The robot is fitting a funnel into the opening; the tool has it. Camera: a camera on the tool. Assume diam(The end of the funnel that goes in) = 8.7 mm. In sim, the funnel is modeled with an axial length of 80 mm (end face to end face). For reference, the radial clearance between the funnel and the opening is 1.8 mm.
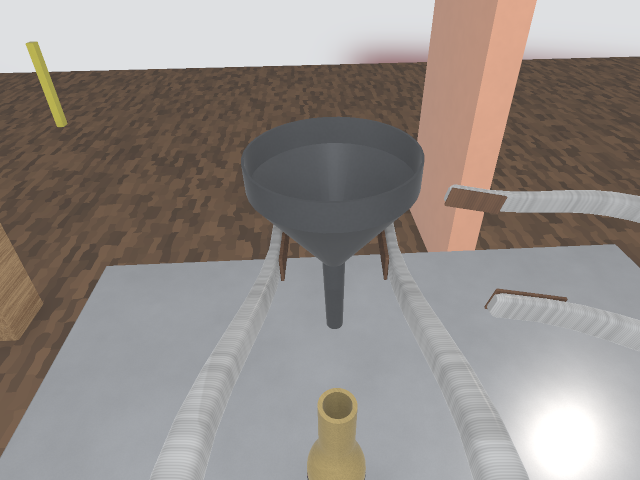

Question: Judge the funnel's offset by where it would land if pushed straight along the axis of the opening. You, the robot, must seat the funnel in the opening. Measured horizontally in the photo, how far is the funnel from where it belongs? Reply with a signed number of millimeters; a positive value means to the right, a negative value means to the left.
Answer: -1.7 mm
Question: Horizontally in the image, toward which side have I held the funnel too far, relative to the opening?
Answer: The left.
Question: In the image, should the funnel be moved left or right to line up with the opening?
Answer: Right
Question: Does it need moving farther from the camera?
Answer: No.
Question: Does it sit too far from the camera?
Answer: Yes.
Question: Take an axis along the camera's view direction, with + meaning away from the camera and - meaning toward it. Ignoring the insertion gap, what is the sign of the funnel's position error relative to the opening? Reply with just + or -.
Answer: +
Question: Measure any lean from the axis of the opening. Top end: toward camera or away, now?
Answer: toward
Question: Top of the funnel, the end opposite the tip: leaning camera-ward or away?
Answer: Camera-ward
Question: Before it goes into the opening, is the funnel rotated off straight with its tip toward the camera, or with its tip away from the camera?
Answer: It's rotated with its tip away from the camera.
